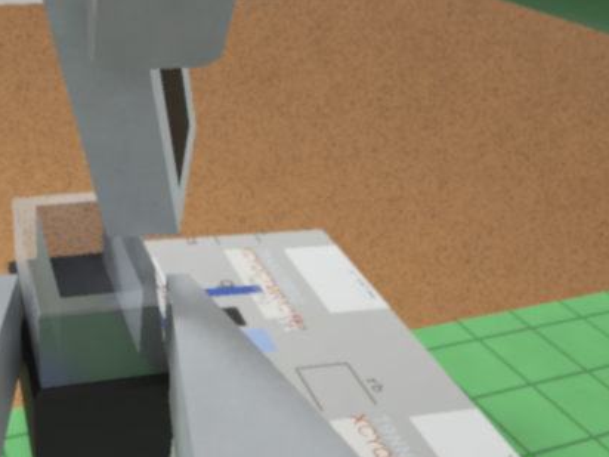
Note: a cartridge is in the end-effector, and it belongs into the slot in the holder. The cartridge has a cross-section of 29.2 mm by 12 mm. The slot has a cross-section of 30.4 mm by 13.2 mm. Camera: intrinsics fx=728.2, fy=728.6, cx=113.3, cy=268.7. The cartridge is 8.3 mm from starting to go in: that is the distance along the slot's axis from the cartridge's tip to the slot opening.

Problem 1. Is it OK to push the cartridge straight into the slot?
Not yet. Tilt the cartridge's tail end 12.0° right and 13.1° away from the camera, pivoting on its leading end. Turn it 23.4° counterclockwise, as seen from its tail end. Shift the cartridge 1.19 cm left and 0.91 cm toward the camera. Then guide it straight in.
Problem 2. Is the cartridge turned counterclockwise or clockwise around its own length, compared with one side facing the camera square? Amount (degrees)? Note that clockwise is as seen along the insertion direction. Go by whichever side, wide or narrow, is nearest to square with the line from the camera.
14.6° clockwise
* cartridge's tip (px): [154, 179]
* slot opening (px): [84, 243]
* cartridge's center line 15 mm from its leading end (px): [140, 108]
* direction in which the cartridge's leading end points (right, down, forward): [0.19, 0.68, 0.71]
